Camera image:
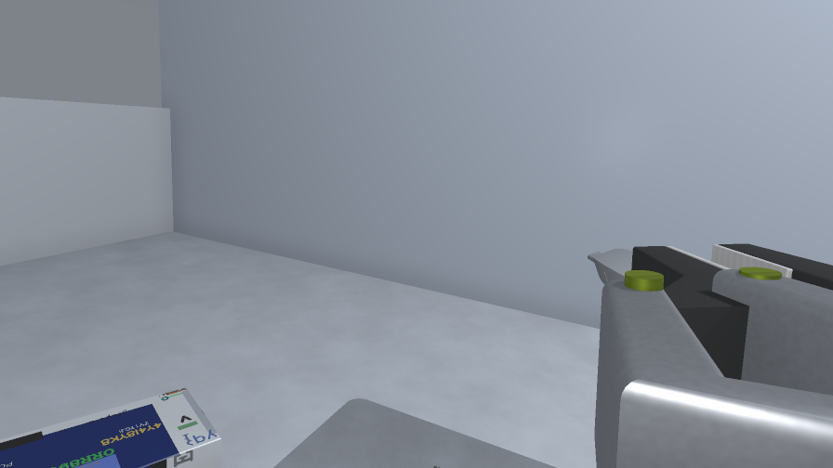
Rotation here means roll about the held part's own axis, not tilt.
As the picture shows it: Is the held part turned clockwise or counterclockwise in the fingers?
counterclockwise

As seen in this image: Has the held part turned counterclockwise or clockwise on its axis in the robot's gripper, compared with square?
counterclockwise
